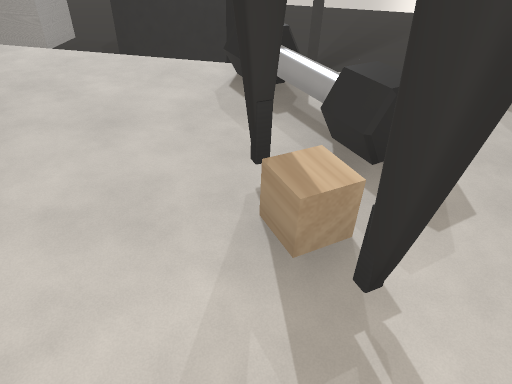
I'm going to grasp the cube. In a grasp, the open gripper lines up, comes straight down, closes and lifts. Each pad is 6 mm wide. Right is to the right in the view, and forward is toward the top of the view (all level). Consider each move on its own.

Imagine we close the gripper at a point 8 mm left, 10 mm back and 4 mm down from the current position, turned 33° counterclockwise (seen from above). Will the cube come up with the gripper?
No.

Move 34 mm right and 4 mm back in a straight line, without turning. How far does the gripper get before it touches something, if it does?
All the way

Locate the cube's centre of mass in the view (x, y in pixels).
(308, 198)

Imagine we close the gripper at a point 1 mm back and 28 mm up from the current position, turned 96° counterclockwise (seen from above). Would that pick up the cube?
No.

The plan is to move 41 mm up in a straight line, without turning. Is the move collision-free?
Yes

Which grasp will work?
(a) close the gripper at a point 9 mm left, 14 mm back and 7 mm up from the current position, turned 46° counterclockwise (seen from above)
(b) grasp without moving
(b)
